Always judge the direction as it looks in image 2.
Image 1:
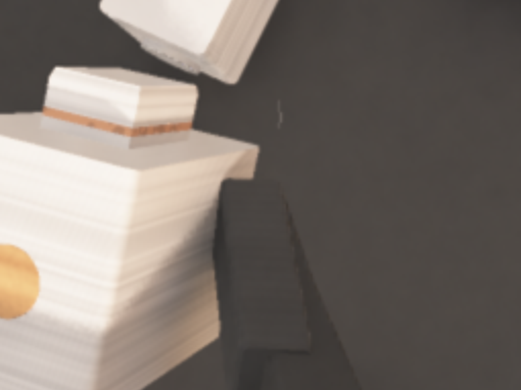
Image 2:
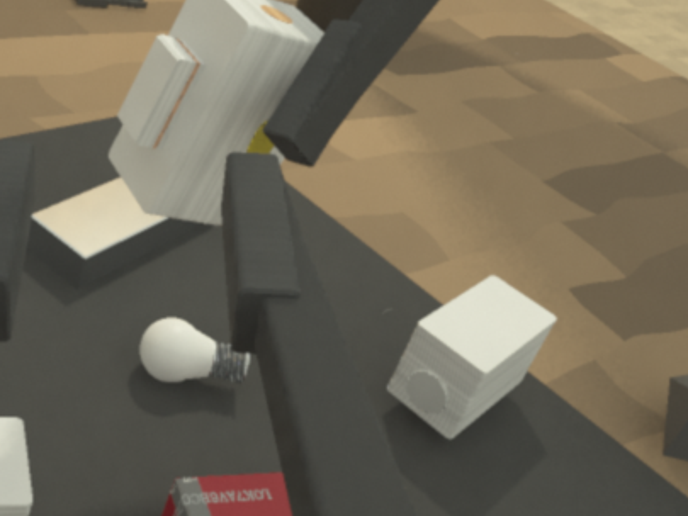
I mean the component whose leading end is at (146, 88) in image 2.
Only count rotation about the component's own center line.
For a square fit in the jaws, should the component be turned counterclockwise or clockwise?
counterclockwise
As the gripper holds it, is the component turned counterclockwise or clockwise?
clockwise
